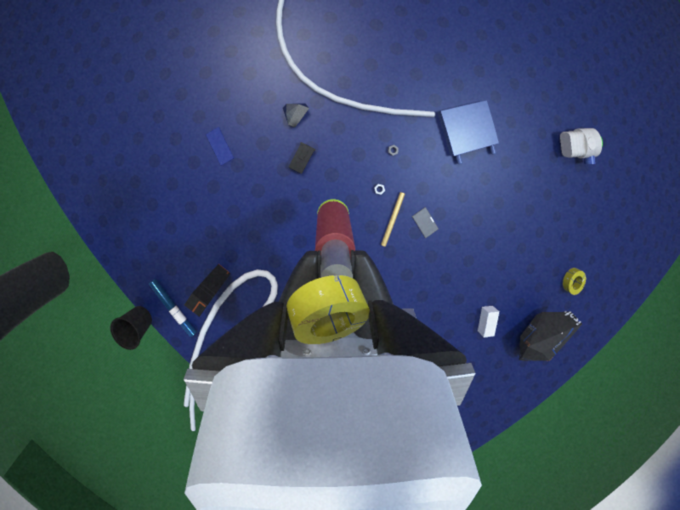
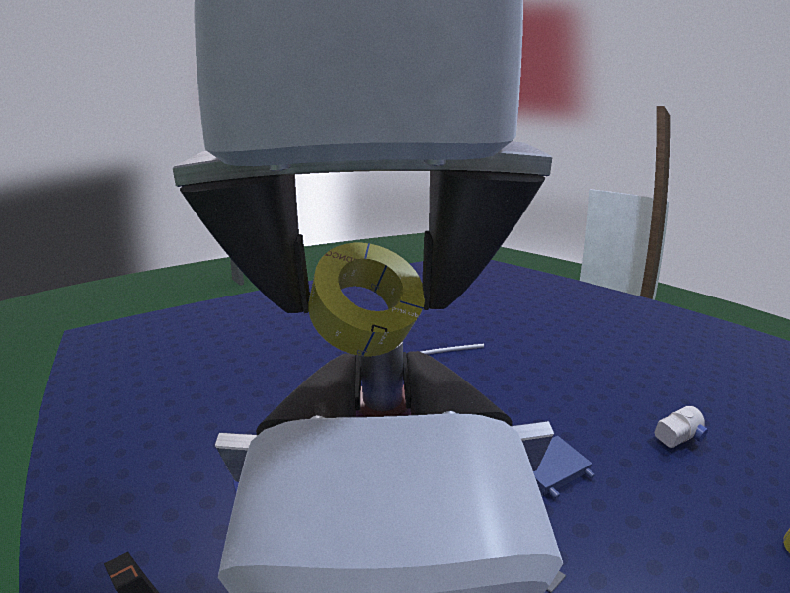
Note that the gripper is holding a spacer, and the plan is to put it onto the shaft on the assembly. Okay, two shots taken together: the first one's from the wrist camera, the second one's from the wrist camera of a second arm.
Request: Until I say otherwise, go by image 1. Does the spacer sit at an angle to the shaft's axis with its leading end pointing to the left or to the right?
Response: Left
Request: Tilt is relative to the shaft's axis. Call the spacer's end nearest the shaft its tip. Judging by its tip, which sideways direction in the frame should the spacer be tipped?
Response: Right
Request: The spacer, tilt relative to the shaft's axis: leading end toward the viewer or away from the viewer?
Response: Toward
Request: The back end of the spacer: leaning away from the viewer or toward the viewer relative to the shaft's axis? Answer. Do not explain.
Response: Away
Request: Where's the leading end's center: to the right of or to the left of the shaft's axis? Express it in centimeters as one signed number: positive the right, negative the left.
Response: -0.68
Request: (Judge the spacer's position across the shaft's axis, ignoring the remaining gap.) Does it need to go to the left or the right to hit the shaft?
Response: right
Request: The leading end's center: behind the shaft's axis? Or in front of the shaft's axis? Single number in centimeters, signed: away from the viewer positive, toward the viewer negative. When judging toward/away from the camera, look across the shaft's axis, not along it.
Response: +0.29
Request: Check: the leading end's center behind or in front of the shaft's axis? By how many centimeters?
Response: Behind, 0.29 cm
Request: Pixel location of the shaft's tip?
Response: (336, 278)
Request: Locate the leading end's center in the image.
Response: (323, 299)
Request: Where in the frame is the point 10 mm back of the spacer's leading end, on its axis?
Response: (329, 316)
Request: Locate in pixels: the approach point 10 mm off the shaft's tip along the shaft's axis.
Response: (337, 289)
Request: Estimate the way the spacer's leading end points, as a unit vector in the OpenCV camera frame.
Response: [-0.33, -0.73, 0.60]
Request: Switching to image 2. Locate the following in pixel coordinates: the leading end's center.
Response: (360, 310)
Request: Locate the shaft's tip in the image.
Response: (380, 338)
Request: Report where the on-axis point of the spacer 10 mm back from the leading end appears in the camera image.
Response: (367, 292)
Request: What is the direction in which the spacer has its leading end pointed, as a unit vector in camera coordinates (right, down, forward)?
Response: [-0.31, 0.60, 0.74]
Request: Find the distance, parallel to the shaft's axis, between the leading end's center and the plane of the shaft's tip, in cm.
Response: 1.38 cm
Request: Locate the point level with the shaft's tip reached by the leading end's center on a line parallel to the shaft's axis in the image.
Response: (362, 343)
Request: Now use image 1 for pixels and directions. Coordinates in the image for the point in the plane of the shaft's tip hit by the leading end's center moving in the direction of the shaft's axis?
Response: (323, 283)
